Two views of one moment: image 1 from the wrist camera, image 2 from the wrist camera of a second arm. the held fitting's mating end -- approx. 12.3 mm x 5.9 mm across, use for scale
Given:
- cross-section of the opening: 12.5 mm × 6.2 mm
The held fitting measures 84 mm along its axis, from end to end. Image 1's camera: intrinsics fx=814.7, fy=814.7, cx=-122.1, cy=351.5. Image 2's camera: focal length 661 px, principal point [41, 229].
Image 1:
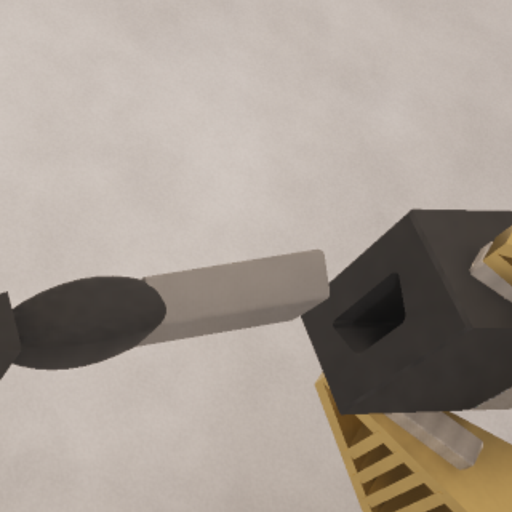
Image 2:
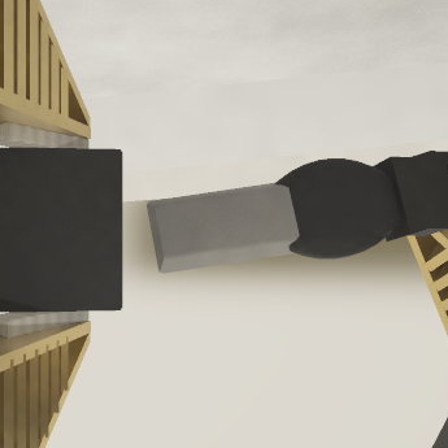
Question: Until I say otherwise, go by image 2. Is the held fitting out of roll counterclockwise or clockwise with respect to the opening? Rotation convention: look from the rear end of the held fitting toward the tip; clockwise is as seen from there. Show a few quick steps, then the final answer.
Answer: Across its tip, its midline runs from [149, 200] to [162, 269]
Matched to the opening, that would run from [150, 200] to [160, 269]
So it's rolled about 11° clockwise
=> Clockwise

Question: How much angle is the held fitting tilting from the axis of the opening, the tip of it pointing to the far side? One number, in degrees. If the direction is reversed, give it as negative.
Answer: 5

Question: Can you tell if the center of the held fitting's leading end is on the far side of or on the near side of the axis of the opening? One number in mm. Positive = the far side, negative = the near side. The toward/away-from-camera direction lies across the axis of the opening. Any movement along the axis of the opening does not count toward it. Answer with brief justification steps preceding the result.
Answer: Image 2: tip at [155, 235], opening at [109, 229]
Image 1: tip at [304, 288], opening at [371, 317]
Let g be the gap along the axis, d the offset away from image 2's camera, and s the offset downward in image 2
s ≈ 0.8 mm
In image 2 it looks 7.4 mm out along the axis: 0.97 g - 0.23 d = 7.4
In image 1 it looks -3.8 mm across the axis (down is positive): -0.86 d - 0.51 s = -3.8
Solving: g = 8.6 mm, d = 3.9 mm
=> 3.9

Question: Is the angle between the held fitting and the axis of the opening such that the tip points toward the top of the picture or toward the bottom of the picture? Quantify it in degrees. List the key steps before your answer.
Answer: Tip at [155, 235]
30 mm back along its center line: [335, 208]
If it were straight, that would be at [329, 234]
The difference has a component of 26.5 px toward the top of the picture
At about 6.04 px/mm, that's 26.5 / 6.04 = 4.4 mm
Its rear end leans asin(4.4 / 30) = 8° that way, so its tip points toward the bottom of the picture
=> 8 degrees down

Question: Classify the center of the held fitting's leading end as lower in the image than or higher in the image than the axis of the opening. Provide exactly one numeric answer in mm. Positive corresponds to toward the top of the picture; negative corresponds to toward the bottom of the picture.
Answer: -0.8

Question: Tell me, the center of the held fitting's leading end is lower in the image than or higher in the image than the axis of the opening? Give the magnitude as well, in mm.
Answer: 0.8 mm lower

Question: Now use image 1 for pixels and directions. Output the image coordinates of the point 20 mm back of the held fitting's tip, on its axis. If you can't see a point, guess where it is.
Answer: [152, 313]

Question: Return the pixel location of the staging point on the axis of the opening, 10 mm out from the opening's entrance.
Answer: [301, 318]

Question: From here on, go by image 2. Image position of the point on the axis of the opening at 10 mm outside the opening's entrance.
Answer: [172, 229]

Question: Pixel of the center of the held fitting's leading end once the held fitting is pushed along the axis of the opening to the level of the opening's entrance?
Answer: [103, 235]

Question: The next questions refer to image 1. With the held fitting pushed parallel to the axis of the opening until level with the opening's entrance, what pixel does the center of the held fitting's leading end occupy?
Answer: [363, 287]

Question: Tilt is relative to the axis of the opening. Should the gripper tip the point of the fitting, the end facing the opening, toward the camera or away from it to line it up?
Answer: Away from it

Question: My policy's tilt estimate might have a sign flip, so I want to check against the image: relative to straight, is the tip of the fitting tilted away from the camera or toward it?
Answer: The tip is tilted toward the camera.
